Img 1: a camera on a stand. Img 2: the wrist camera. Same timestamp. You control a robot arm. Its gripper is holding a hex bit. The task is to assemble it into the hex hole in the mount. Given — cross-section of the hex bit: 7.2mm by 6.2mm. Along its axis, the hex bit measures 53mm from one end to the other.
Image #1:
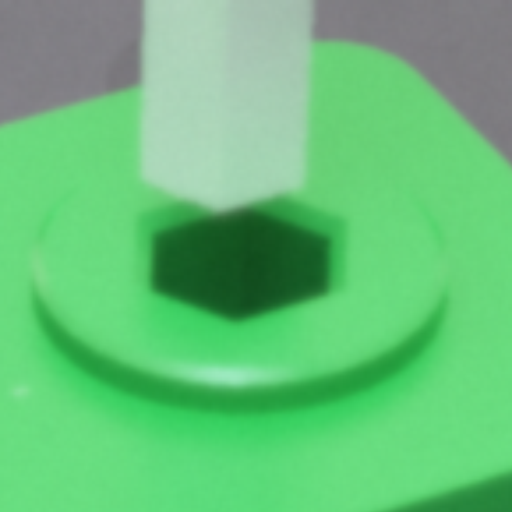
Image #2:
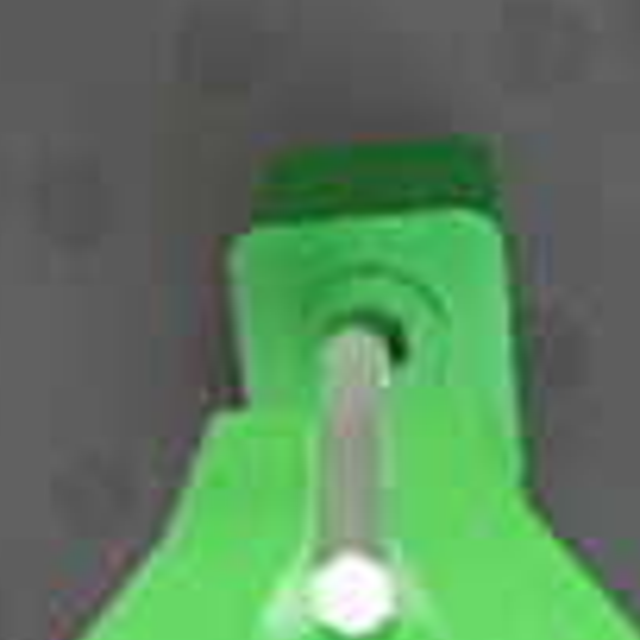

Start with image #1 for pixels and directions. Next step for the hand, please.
Tilt the hex bit's back end 2° farther from the camera, pivoting on its tip. Move the hex bit 0.7 mm right and 1.4 mm closer to the camera. Then push it straight in.
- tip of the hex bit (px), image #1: [223, 163]
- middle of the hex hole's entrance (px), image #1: [240, 251]
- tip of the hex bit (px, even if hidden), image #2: [355, 356]
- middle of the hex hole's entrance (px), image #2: [371, 345]
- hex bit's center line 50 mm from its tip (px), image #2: [352, 578]
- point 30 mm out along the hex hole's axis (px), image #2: [359, 459]
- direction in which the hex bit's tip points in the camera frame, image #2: [-0.04, -0.24, 0.97]
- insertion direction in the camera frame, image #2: [0.00, -0.24, 0.97]
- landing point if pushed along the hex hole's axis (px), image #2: [356, 346]
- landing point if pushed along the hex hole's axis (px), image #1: [222, 230]

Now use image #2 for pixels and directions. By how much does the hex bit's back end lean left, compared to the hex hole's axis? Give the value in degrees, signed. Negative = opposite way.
-2
